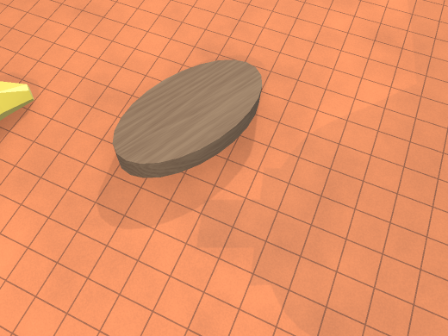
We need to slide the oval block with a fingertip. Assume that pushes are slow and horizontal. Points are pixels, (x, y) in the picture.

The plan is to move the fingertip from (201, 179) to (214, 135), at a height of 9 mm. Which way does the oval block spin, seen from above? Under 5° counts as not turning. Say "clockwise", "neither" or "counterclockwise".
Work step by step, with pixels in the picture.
In the picture, it goes mostly up.
The center of mass is at (190, 116).
The push's line passes right of the center of mass.
Pushing up, right of the center of mass, turns it counterclockwise.
Answer: counterclockwise
